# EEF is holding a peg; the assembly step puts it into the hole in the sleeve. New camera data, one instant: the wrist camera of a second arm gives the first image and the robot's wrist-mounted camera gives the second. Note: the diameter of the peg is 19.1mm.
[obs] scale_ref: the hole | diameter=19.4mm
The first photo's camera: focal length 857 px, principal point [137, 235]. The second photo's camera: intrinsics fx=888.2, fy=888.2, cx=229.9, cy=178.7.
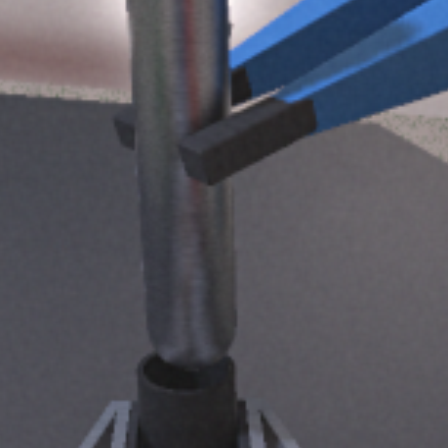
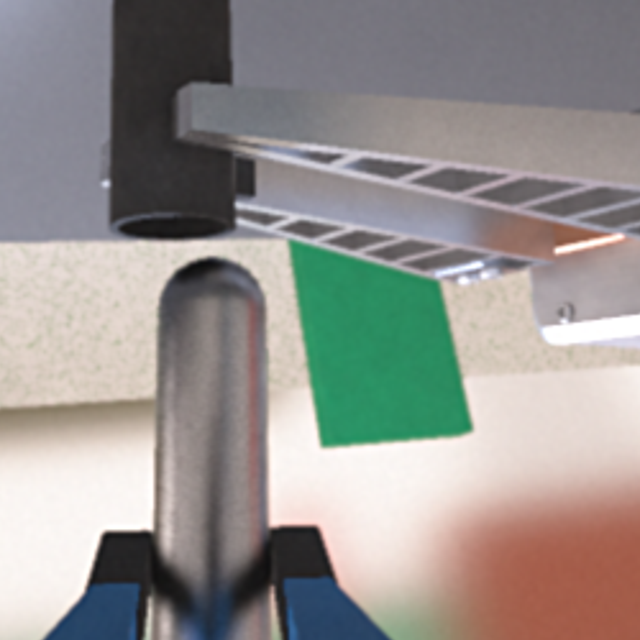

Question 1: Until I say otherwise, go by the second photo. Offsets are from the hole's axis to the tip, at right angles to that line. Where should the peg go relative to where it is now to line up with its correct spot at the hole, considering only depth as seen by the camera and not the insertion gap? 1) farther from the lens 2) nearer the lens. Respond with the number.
2

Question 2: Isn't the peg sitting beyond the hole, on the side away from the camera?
Yes

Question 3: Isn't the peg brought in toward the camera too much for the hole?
No

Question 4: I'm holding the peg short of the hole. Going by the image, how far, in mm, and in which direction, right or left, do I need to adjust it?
6.9 mm, left

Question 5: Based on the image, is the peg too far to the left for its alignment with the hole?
No

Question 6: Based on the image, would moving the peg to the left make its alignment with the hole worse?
No
